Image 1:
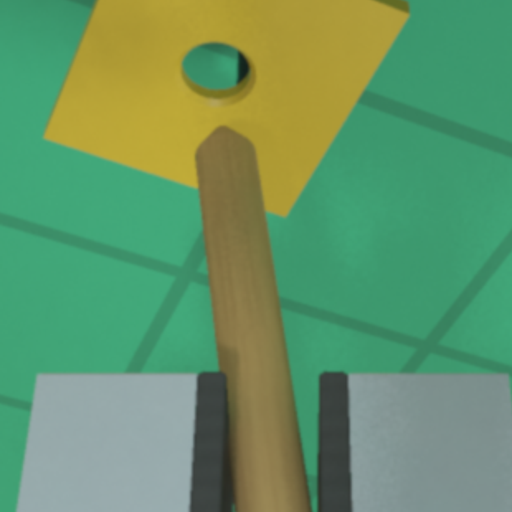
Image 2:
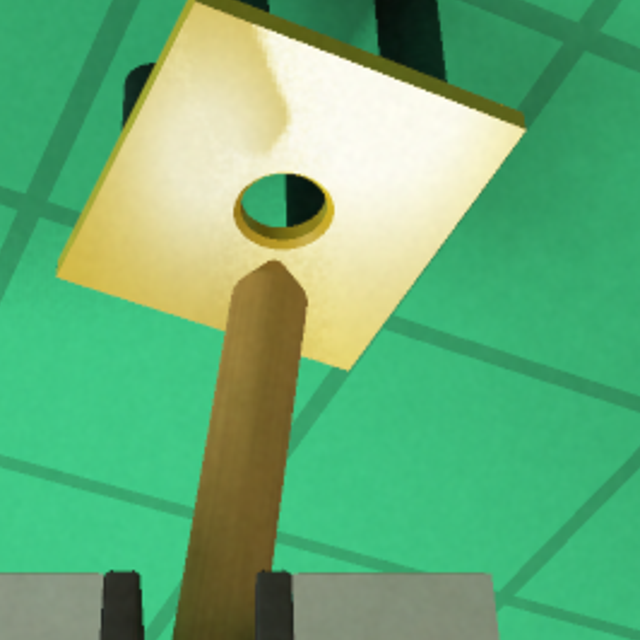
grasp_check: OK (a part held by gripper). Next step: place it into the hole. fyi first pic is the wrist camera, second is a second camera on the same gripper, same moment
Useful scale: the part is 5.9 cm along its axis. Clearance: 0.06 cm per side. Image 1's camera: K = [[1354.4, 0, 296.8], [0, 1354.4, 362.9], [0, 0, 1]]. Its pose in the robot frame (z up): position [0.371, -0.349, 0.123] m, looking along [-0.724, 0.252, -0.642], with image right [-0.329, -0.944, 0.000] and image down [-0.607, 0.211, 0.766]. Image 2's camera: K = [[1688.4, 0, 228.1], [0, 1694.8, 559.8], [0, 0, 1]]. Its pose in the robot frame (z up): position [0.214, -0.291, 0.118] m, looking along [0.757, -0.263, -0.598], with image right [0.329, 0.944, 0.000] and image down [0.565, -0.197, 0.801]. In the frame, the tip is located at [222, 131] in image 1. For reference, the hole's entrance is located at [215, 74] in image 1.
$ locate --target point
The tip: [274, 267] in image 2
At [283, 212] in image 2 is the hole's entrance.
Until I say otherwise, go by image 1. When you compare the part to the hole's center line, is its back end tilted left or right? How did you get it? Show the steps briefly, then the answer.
Tip at [222, 131]
30 mm back along its center line: [256, 384]
If it were straight, that would be at [208, 387]
The difference has a component of 47.8 px right
At about 12.97 px/mm, that's 47.8 / 12.97 = 3.7 mm
Its back end leans asin(3.7 / 30) = 7° that way, so its tip points left
=> Right
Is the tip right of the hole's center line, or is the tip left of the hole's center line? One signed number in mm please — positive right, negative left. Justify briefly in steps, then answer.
Tip at [222, 131], hole at [215, 74]
Gap along the axis ≈ 7.1 mm
Pushed straight in, it lands at [224, 82]
Its miss has a component of 9.9 px right
Scale that way ≈ 10.62 px/mm
Offset = 9.9 / 10.62 = 0.9 mm
=> 0.9
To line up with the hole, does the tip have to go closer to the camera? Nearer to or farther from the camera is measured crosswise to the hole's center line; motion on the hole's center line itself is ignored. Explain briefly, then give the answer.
Image 1: tip at [222, 131], hole at [215, 74]
Image 2: tip at [274, 267], hole at [283, 212]
Let g be the gap along the axis, d the offset away from image 1's camera, and s the offset to the right in image 1
s ≈ 0.9 mm
In image 1 it looks 5.1 mm out along the axis: 0.62 g + 0.79 d = 5.1
In image 2 it looks 3.9 mm out along the axis: 0.66 g - 0.74 d - 0.1 s = 3.9
Solving: g = 7.1 mm, d = 0.9 mm
=> Yes
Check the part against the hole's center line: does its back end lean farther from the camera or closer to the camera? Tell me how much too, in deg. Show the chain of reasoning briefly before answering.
If it were straight, the part would be seen about 40° from end-on
It's seen about 40° from end-on
Its back end leans 40 - 40 = 0°
=> 0°
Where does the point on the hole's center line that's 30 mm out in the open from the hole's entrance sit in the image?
[201, 310]
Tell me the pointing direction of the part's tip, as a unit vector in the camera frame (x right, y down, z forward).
[-0.12, -0.76, 0.64]
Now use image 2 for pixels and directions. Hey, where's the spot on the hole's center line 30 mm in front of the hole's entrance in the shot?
[292, 524]
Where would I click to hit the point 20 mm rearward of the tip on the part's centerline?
[242, 477]
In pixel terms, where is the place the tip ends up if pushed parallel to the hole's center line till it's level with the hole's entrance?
[272, 202]
